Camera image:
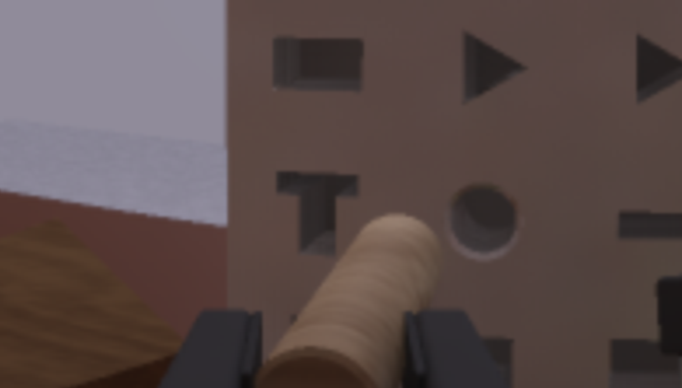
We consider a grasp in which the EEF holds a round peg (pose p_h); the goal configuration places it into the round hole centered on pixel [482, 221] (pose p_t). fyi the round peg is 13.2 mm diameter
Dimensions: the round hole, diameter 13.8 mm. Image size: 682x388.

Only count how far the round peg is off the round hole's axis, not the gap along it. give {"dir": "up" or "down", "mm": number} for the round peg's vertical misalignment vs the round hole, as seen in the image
{"dir": "up", "mm": 12.0}

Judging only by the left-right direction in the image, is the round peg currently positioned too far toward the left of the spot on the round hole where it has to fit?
Yes

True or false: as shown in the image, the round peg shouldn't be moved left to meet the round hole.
True

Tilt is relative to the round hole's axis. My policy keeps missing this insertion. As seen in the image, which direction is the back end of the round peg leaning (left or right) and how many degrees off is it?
Right, 4 degrees

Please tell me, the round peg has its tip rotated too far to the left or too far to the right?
Too far to the left.

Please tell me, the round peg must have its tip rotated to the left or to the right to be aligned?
To the right.
